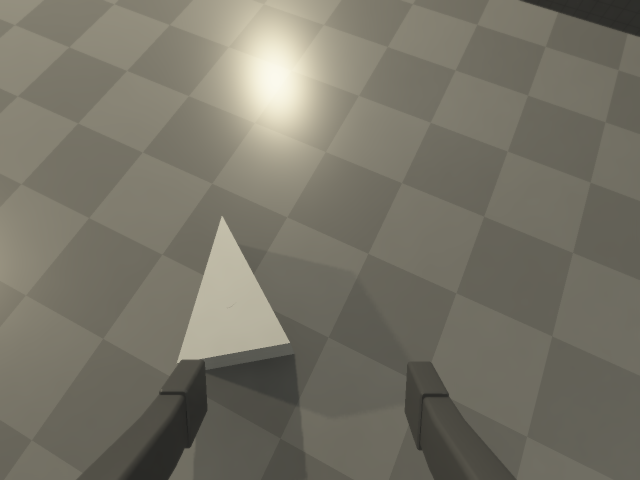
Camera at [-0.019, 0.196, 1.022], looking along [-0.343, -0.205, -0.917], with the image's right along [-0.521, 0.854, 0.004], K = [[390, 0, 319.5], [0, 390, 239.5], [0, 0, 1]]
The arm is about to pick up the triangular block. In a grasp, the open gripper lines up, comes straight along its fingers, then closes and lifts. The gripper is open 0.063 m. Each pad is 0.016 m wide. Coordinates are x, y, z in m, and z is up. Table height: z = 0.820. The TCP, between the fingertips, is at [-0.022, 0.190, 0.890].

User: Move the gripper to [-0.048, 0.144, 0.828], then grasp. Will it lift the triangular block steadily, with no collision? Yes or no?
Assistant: Yes
